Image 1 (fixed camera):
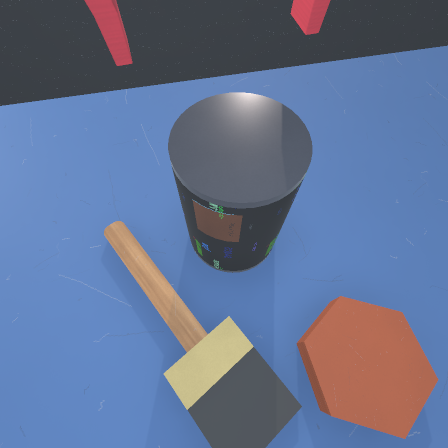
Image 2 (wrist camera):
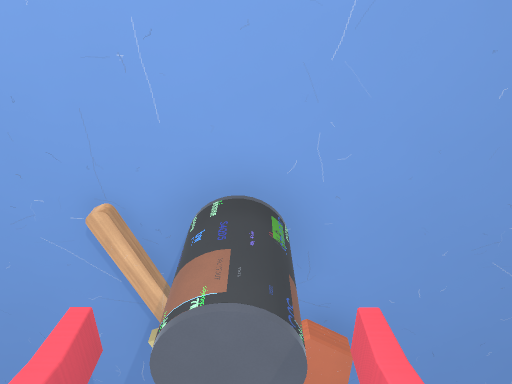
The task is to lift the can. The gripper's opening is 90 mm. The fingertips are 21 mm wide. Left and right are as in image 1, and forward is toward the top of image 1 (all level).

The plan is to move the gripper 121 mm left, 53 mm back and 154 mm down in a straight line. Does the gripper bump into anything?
Yes.
